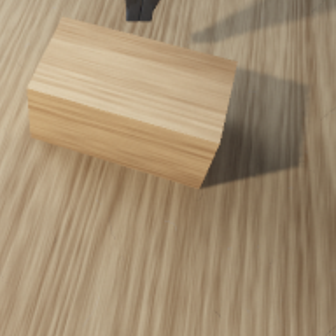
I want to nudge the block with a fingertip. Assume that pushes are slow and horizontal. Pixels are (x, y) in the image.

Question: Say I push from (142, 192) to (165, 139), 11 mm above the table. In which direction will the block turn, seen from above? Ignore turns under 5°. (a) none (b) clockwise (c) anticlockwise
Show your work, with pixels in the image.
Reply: In the image, it goes mostly up.
The center of mass is at (129, 101). Projected to the push's height, it's at (127, 113).
The push's line passes right of the center of mass.
Pushing up, right of the center of mass, turns it counterclockwise.
Answer: c
